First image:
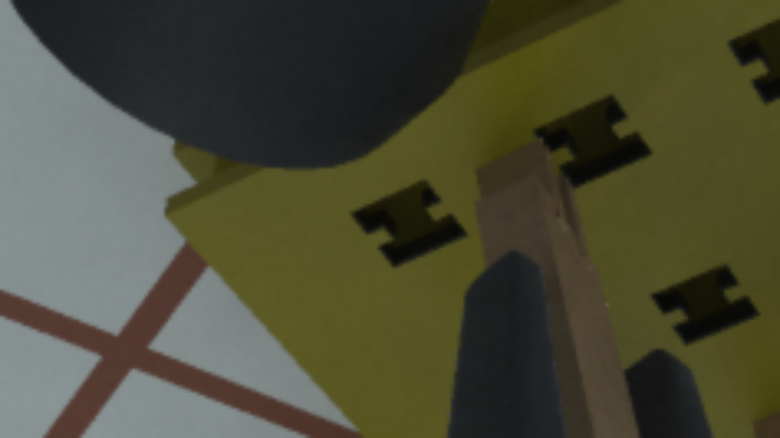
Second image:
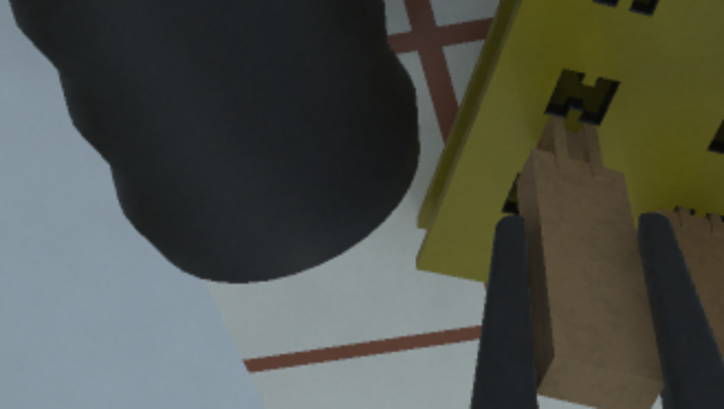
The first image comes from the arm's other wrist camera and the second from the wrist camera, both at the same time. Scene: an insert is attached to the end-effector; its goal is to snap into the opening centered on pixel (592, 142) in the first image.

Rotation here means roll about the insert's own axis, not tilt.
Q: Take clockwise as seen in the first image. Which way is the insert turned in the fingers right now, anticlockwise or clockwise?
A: clockwise
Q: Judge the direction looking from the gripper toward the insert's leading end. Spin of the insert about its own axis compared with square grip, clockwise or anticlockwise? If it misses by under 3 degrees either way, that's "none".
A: clockwise
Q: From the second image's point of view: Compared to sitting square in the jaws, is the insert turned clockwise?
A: yes
